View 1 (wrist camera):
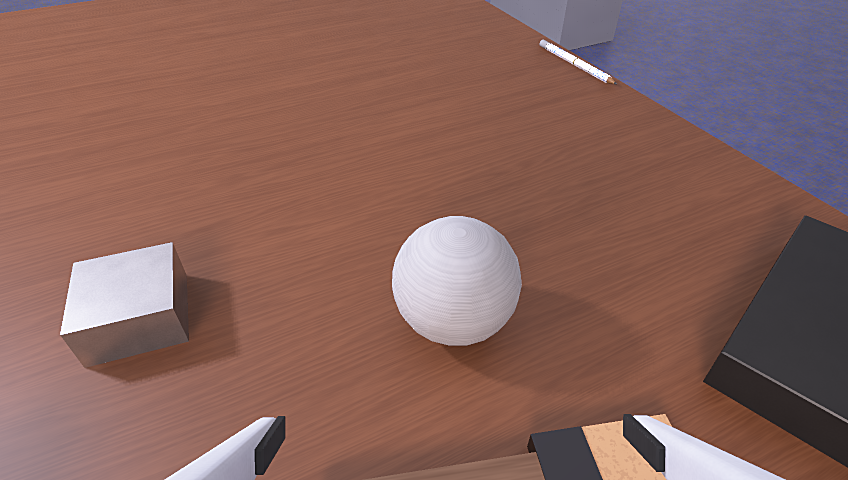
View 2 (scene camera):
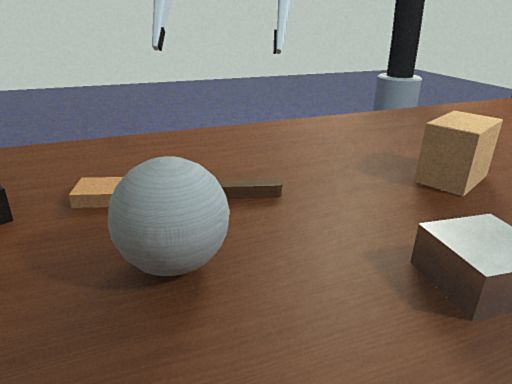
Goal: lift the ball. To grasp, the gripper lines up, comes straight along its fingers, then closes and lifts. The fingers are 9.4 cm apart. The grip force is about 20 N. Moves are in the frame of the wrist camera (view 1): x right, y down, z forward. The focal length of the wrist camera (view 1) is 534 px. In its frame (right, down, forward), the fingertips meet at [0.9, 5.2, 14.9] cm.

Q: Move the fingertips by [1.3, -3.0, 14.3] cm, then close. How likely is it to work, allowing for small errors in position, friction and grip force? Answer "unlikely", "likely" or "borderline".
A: likely
